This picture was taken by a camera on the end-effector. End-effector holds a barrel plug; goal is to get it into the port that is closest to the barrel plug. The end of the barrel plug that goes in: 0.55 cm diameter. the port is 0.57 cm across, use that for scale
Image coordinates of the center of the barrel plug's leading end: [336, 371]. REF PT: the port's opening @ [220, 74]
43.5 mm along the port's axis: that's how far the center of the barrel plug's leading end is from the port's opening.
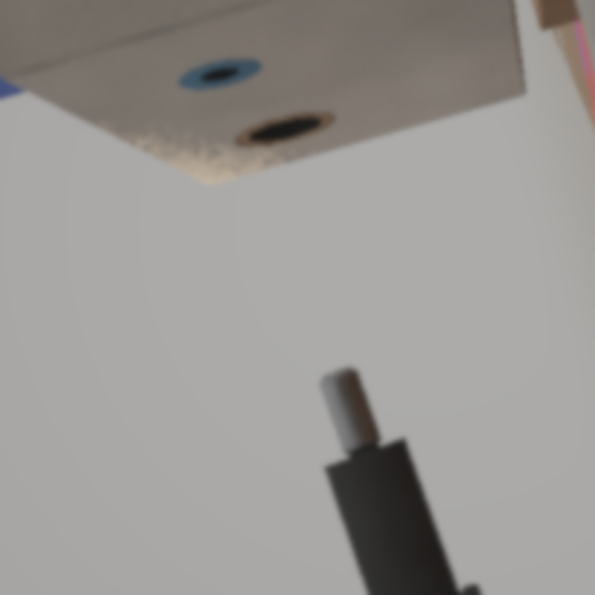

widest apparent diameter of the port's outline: 42 px
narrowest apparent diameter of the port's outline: 13 px
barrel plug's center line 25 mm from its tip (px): [400, 556]
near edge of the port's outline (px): [218, 68]
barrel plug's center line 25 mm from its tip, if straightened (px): [383, 561]
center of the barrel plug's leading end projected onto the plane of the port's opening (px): [259, 60]

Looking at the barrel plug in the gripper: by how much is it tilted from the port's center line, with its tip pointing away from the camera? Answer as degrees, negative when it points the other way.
+1.3

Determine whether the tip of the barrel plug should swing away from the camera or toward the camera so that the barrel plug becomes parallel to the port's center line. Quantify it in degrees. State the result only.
toward, 1.3°

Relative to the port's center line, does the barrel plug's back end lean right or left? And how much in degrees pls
right, 5.3°

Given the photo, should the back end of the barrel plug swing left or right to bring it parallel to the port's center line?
left

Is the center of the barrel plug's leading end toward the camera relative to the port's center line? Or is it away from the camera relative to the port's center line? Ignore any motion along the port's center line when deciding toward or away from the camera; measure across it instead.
toward

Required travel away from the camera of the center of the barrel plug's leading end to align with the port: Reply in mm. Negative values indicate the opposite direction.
+2.2
